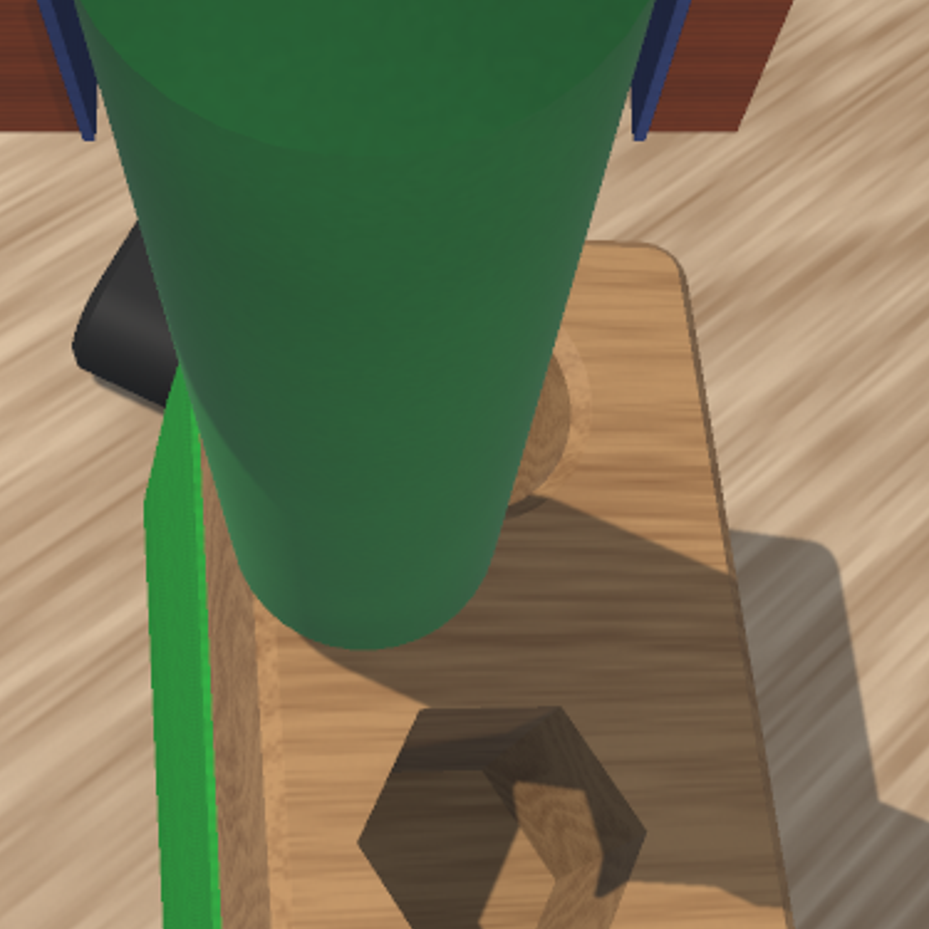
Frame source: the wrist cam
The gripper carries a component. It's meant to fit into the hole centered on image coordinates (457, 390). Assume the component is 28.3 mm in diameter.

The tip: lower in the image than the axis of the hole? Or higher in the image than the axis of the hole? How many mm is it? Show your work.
Tip at [364, 517], hole at [457, 390]
Gap along the axis ≈ 10.4 mm
Pushed straight in, it lands at [343, 550]
Its miss has a component of 169.3 px toward the bottom of the picture
Scale that way ≈ 8.12 px/mm
Offset = 169.3 / 8.12 = 20.8 mm
Final answer: Lower, 20.8 mm
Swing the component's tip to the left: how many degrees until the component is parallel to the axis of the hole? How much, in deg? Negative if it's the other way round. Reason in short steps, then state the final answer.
Tip at [364, 517]
50 mm back along its center line: [364, 359]
If it were straight, that would be at [499, 304]
The difference has a component of 132.5 px to the left
At about 12.1 px/mm, that's 132.5 / 12.1 = 11.0 mm
Its rear end leans asin(11.0 / 50) = 13° that way, so its tip points to the right
Final answer: +13
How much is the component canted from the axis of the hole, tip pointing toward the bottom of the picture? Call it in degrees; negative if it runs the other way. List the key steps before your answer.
Tip at [364, 517]
50 mm back along its center line: [364, 359]
If it were straight, that would be at [499, 304]
The difference has a component of 59.7 px toward the bottom of the picture
At about 11.13 px/mm, that's 59.7 / 11.13 = 5.4 mm
Its rear end leans asin(5.4 / 50) = 6° that way, so its tip points toward the top of the picture
Final answer: -6
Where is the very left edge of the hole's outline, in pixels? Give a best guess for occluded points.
[335, 378]
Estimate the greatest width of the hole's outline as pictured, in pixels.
250 px
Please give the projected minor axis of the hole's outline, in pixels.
217 px
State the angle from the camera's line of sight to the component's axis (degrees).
15°
